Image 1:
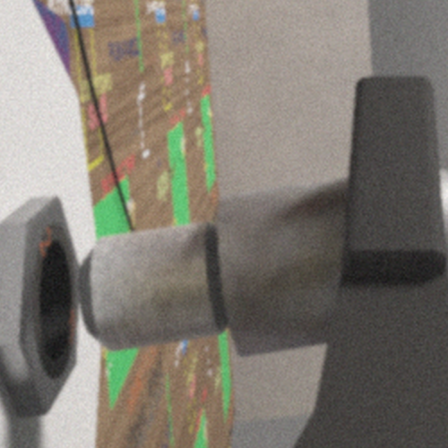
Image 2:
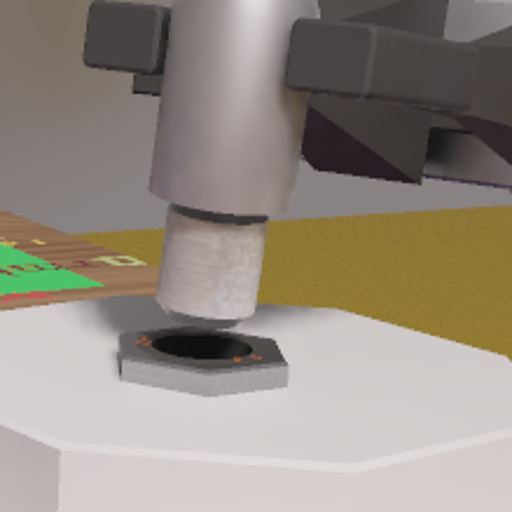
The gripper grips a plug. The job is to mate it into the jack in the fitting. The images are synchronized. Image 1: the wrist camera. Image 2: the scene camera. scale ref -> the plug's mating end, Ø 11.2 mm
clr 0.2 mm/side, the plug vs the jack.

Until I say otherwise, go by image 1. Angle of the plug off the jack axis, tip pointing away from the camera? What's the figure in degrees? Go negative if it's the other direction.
3

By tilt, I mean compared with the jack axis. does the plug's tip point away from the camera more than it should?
yes

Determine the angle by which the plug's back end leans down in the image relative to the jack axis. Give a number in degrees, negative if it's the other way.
-4

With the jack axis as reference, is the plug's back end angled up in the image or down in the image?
Up

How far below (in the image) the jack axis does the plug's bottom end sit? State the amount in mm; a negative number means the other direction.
0.0

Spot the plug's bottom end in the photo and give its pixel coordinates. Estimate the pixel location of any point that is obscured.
(91, 296)

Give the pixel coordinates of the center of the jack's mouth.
(55, 299)

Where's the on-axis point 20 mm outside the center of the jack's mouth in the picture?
(261, 281)

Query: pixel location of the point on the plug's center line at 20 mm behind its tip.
(292, 265)

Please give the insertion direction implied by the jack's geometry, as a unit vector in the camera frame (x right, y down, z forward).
[-0.99, 0.06, -0.12]

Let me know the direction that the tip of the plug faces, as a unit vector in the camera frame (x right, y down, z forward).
[-0.99, 0.14, -0.07]

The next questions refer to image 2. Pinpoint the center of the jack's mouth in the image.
(201, 347)

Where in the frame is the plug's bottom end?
(203, 318)

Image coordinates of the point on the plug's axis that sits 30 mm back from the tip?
(240, 52)

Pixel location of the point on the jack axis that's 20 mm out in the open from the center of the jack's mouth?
(213, 171)

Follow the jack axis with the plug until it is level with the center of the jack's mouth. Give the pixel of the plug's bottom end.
(201, 347)

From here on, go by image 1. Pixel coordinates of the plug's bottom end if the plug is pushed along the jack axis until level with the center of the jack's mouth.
(56, 299)
